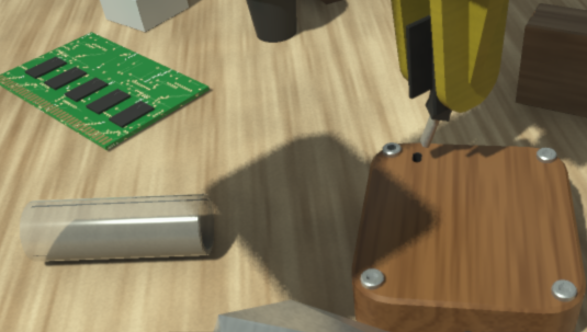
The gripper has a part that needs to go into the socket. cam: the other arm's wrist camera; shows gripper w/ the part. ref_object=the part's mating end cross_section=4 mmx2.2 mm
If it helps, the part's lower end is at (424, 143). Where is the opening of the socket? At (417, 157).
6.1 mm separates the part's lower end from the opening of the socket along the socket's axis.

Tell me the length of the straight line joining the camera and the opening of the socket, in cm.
18.4 cm
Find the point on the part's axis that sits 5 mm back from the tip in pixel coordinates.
(430, 128)
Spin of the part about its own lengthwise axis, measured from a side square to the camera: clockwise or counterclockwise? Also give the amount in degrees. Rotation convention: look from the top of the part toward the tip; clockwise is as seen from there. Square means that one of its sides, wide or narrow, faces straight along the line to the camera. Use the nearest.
Unclear from this view: somewhere between 21 deg counterclockwise and 50 deg counterclockwise. I'd look again from closer, or from another side.
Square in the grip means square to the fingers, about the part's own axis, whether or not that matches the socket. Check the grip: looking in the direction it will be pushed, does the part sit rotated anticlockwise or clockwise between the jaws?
It sits rotated clockwise between the jaws.
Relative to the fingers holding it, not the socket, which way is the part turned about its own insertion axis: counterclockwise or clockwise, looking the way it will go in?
Clockwise
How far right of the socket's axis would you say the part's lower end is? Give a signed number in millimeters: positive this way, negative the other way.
2.0
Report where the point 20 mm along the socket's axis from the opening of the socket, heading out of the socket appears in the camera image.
(417, 95)
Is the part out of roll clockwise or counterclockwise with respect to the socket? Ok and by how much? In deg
Hard to tell from this view: probably between 1 deg counterclockwise and 30 deg counterclockwise. I'd look again from closer, or from another side.
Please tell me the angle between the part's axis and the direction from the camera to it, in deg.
58 deg
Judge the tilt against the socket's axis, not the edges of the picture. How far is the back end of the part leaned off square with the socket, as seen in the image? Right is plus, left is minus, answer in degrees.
17°
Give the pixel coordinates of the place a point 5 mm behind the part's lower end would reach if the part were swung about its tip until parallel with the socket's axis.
(424, 128)
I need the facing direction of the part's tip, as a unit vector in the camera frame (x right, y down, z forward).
[-0.25, 0.73, 0.64]
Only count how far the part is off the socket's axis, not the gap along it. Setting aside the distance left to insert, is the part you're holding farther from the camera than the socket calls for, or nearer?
Nearer
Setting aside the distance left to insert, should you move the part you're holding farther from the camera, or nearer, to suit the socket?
Farther
